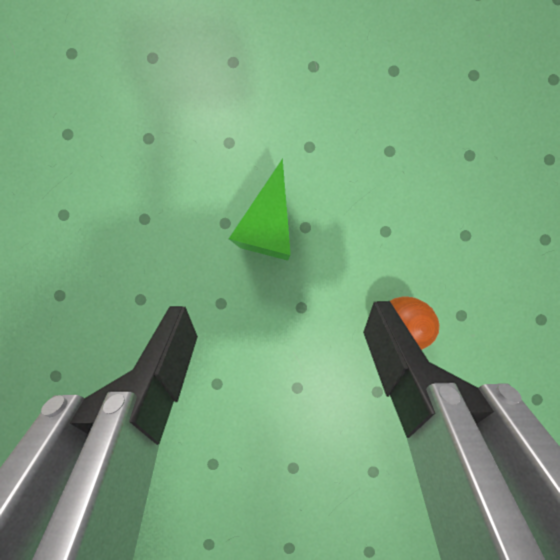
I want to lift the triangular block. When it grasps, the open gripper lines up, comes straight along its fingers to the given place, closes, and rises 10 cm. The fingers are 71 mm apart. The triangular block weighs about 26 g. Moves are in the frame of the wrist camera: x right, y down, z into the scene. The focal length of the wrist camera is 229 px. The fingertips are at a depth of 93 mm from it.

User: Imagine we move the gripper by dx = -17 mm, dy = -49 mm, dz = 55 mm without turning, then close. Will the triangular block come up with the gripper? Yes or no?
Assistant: Yes
